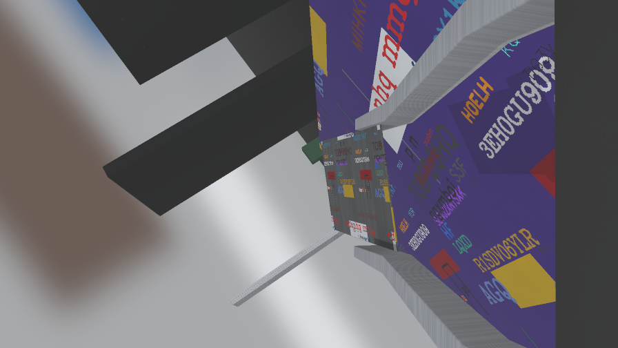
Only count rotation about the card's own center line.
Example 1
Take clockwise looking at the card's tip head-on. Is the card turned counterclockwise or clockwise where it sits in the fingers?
Clockwise
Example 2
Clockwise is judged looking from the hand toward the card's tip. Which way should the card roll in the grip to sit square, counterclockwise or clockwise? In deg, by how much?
Clockwise, 9 degrees
